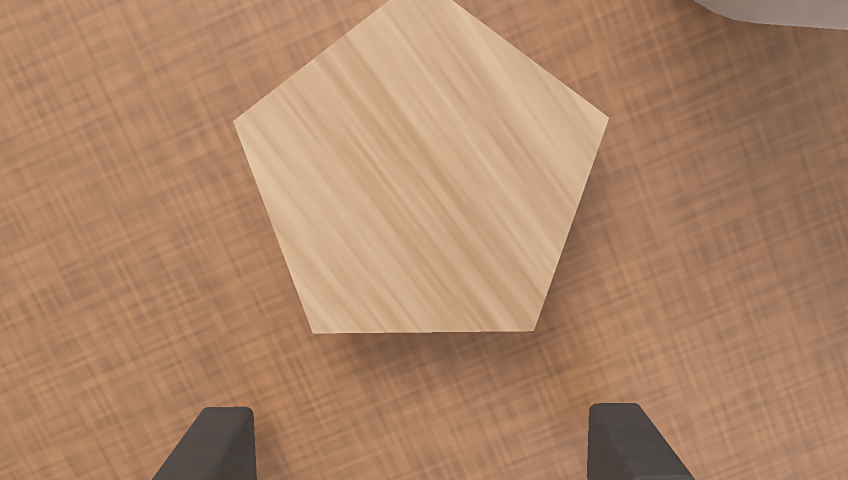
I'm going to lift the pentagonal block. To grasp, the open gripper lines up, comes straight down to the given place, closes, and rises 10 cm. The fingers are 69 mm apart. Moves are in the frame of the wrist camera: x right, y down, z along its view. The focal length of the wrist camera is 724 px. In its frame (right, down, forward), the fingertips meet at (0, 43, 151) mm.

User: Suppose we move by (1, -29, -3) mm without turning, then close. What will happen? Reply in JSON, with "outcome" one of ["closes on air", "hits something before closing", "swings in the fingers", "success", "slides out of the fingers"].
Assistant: {"outcome": "success"}

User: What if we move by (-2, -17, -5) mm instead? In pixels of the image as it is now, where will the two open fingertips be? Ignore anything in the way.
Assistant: (238, 366) and (581, 363)
